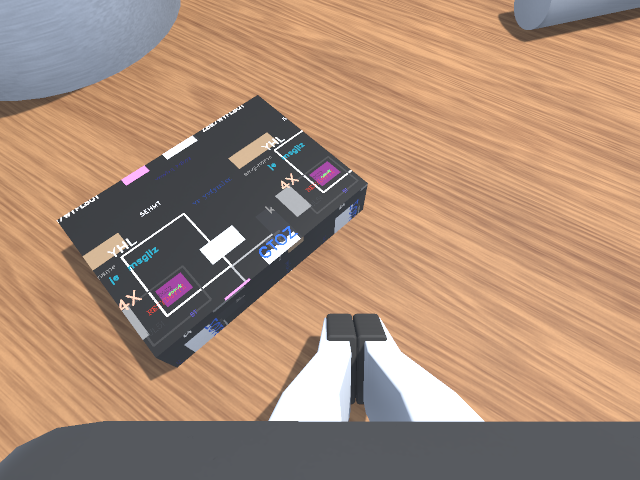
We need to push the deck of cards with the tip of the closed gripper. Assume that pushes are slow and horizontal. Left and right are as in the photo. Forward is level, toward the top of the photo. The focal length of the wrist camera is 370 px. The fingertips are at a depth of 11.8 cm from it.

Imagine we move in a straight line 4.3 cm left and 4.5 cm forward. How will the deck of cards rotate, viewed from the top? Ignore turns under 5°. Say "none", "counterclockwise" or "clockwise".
none

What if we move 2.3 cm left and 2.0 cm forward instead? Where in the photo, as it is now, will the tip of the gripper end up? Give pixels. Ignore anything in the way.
[283, 284]

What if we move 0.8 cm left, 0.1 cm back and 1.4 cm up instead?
[327, 338]
